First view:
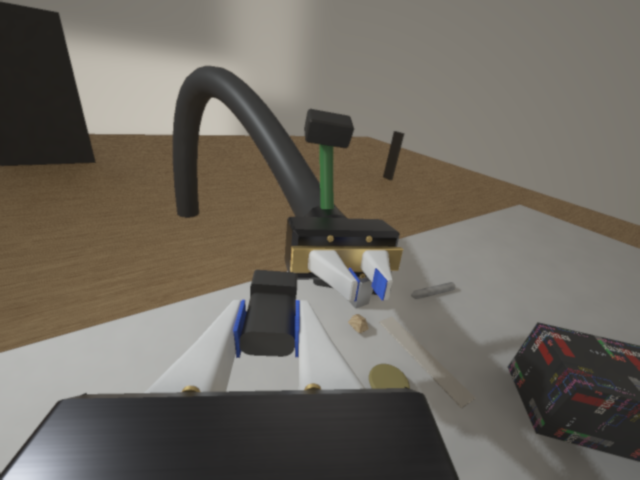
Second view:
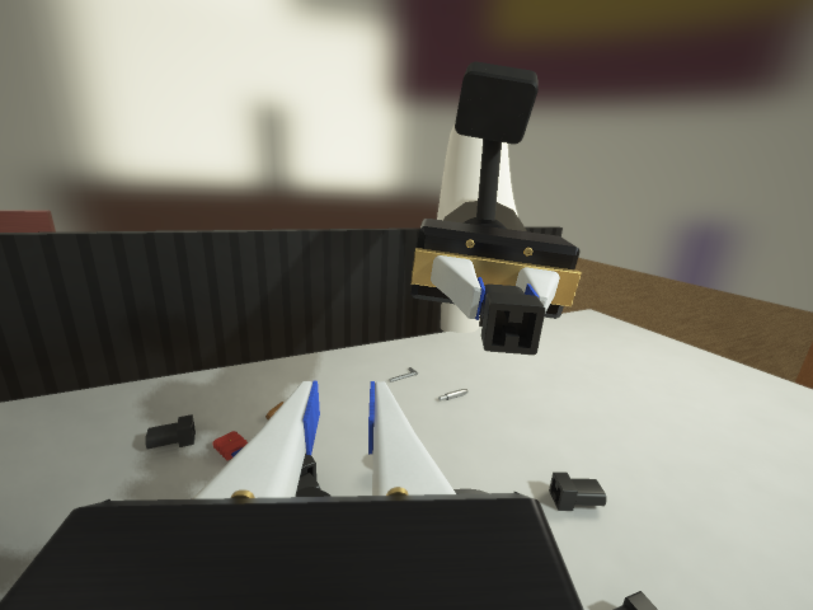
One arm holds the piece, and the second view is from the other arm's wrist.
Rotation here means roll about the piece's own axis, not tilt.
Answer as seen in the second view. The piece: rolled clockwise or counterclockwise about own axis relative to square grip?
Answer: counterclockwise
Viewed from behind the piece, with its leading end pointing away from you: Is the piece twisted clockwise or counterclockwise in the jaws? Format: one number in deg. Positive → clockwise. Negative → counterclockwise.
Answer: 4
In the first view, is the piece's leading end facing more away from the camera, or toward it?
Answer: away
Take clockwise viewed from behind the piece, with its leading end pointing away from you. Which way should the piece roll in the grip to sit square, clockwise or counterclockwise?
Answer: counterclockwise
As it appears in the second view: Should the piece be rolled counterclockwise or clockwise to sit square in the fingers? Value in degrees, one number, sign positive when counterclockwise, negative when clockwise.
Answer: -4
